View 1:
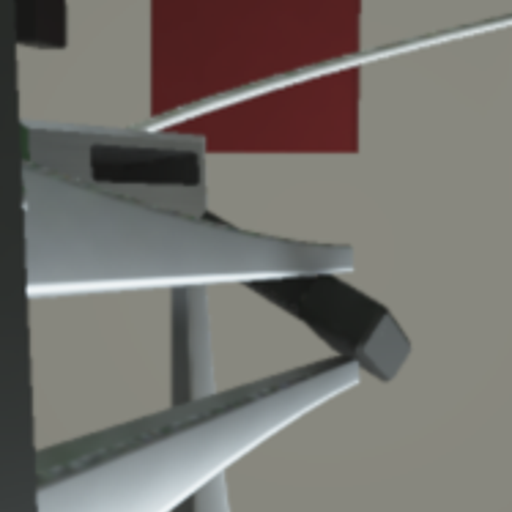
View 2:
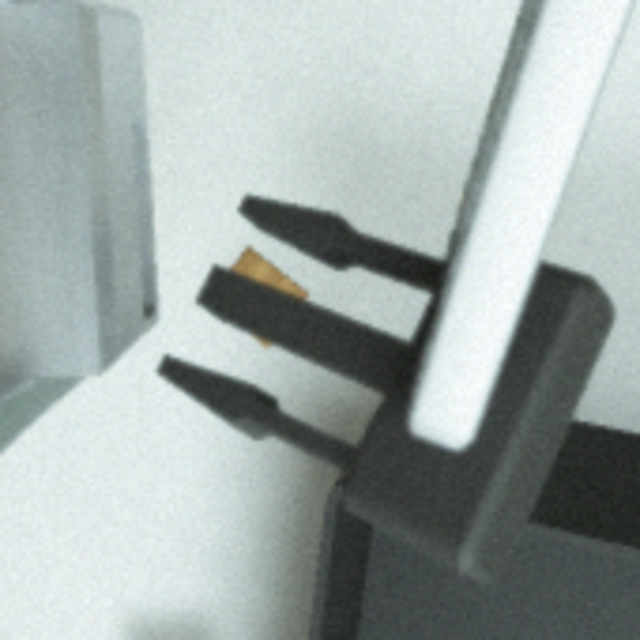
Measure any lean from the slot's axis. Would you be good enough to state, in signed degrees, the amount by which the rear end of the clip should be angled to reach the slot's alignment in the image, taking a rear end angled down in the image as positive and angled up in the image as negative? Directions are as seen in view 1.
-32°
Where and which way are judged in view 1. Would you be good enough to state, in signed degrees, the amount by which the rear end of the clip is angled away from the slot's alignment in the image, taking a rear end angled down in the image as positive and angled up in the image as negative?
+32°
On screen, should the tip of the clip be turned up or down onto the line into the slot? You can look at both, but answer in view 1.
down
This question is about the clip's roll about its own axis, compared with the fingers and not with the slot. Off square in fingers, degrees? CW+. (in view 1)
+22°
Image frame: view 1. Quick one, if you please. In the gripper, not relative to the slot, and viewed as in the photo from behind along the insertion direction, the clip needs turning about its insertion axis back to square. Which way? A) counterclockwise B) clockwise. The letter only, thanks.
A
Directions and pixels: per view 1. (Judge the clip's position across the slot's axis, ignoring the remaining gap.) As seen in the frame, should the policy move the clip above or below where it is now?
Above
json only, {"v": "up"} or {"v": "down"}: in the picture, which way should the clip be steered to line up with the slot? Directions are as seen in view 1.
{"v": "up"}
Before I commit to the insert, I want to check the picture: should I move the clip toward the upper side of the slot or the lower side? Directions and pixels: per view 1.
Move it toward the upper side in the picture.
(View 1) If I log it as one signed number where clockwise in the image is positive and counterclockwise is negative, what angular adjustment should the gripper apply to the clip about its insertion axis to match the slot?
-27°
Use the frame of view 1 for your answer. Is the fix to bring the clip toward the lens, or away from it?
Toward the lens, 5.8 mm.
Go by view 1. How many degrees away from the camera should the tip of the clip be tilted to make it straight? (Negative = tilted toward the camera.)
13°
